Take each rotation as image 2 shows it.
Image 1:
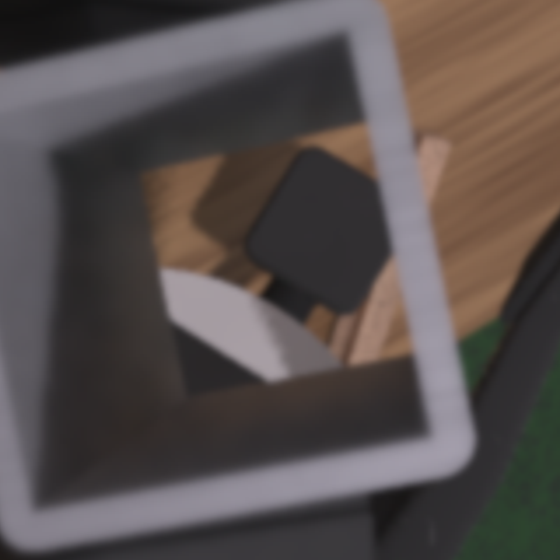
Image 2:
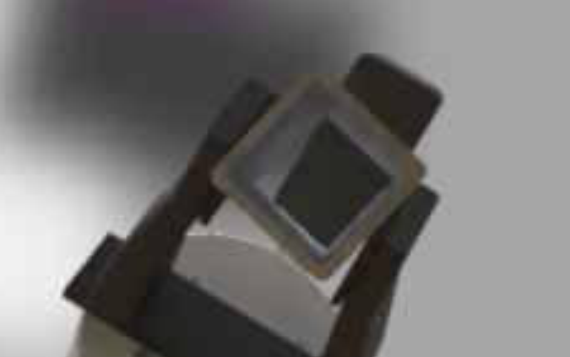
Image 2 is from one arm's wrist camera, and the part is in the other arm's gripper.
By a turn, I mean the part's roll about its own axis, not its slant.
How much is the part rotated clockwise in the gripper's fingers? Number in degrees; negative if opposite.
11.5

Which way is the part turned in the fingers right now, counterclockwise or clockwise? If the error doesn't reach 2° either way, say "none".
clockwise
